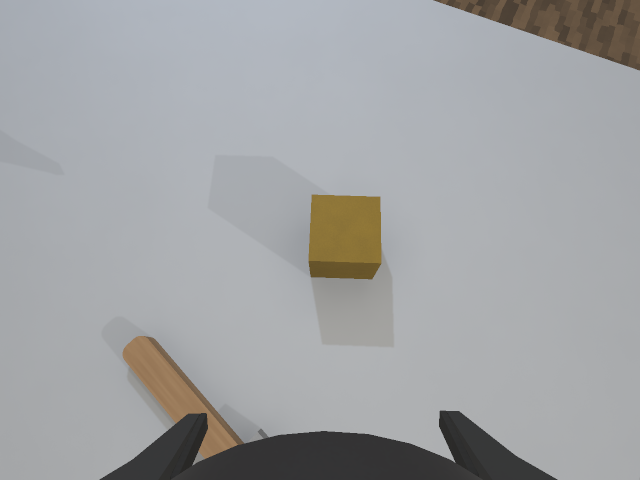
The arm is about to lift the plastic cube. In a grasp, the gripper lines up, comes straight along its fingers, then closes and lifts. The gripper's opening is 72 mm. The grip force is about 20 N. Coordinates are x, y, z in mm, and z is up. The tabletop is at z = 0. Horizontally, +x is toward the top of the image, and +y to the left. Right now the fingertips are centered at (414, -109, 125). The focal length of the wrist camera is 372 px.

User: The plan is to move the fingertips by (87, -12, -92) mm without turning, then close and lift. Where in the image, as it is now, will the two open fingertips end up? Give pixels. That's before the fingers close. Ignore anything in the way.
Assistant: (284, 244) and (400, 243)

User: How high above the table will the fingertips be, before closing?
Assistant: 33 mm

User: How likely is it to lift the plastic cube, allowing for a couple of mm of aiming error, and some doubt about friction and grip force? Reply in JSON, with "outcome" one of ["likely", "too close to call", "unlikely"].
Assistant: {"outcome": "likely"}

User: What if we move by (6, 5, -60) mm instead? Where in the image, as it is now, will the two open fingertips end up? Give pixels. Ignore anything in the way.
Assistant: (235, 387) and (388, 386)

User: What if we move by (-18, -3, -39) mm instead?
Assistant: (240, 456) and (422, 454)
